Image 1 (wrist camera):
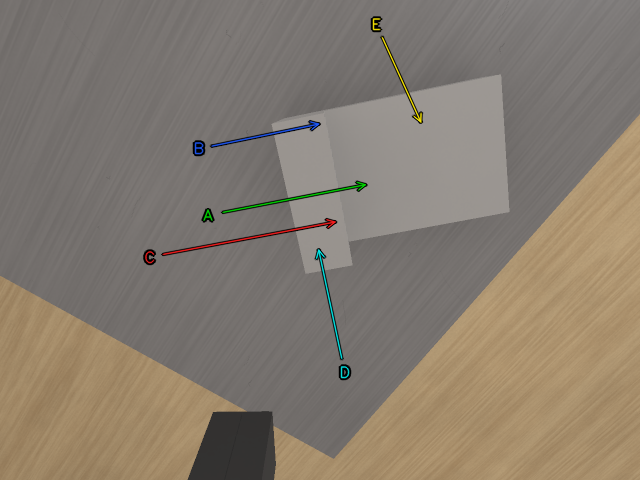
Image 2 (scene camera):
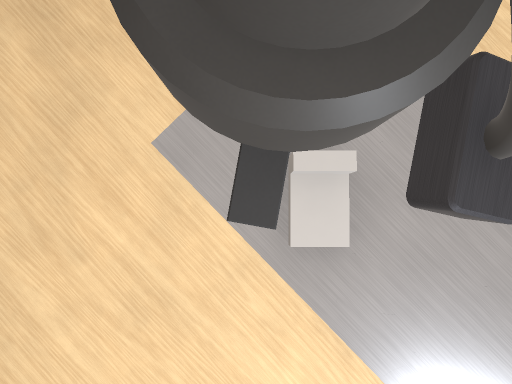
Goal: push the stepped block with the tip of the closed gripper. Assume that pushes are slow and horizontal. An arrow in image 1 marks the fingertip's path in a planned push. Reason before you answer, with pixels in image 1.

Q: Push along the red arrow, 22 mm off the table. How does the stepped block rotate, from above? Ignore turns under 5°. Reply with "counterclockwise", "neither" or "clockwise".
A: Center of mass: (378, 169)
Path: (162, 254) to (334, 222)
Looking along the push, its line passes 13 mm right of the center of mass.
Pushing on the right turns it counterclockwise.
Answer: counterclockwise
